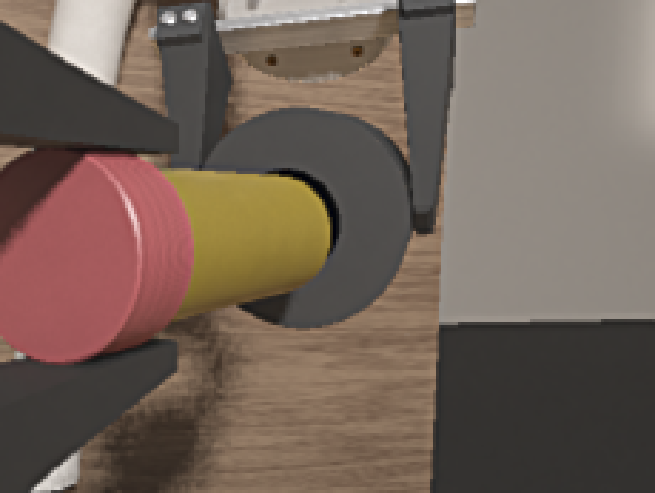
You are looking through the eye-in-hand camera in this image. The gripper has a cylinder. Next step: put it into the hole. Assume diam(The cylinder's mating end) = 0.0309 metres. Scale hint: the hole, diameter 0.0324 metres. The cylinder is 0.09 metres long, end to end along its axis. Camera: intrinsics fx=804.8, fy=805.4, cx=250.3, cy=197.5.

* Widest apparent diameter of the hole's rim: 109 px
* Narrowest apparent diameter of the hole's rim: 105 px
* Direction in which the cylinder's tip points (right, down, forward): [0.44, 0.00, 0.90]
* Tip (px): (276, 234)
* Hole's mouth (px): (286, 222)
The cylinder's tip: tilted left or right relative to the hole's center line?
Right
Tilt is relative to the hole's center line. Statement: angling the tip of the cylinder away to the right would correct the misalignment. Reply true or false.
false
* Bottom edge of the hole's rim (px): (286, 276)
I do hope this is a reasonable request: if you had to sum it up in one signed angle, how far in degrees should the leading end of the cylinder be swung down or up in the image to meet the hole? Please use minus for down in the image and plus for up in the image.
+4.3°
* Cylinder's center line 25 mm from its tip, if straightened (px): (253, 247)
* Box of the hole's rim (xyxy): [234, 168, 340, 276]
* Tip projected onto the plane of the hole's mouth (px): (294, 223)
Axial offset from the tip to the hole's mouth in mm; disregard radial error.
Hard to tell from nearly end-on: probably 23 to 48 mm. A side view would settle it.
